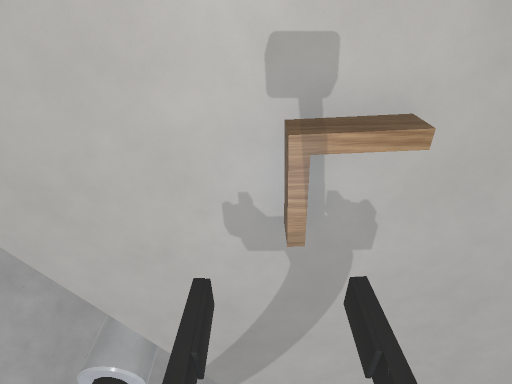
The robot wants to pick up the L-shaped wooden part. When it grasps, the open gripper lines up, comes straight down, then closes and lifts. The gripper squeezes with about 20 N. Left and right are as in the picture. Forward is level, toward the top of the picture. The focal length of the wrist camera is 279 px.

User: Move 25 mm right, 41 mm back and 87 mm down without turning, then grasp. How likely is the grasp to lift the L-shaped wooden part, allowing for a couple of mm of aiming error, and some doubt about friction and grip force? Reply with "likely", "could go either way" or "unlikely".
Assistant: likely

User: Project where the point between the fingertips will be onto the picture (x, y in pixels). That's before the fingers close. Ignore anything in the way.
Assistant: [300, 232]

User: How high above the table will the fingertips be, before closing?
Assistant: 22 mm

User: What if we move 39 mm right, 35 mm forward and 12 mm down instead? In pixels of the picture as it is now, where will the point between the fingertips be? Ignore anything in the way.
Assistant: [371, 214]

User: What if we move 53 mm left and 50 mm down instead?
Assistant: [187, 221]

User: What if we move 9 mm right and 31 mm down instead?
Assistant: [292, 244]

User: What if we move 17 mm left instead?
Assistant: [241, 290]

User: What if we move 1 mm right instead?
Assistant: [281, 291]

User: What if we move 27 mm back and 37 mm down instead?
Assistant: [273, 270]

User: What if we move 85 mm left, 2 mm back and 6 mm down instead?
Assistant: [101, 282]

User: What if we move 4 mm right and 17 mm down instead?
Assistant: [283, 262]
